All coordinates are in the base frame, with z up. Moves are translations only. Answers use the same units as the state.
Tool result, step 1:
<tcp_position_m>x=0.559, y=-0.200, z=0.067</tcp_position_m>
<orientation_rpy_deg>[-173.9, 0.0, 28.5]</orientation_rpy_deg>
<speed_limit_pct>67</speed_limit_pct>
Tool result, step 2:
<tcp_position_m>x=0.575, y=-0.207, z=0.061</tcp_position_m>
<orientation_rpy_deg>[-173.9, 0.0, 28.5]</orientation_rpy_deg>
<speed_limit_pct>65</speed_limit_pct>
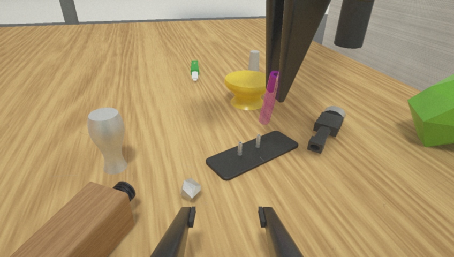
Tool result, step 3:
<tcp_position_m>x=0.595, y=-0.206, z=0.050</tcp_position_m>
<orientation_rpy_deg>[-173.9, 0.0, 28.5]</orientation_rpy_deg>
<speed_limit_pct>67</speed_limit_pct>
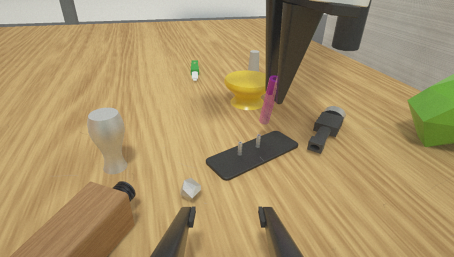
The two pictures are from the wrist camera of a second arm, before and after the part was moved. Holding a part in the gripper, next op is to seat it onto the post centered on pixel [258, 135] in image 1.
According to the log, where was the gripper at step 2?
x=0.575, y=-0.207, z=0.061

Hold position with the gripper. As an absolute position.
x=0.595, y=-0.206, z=0.050
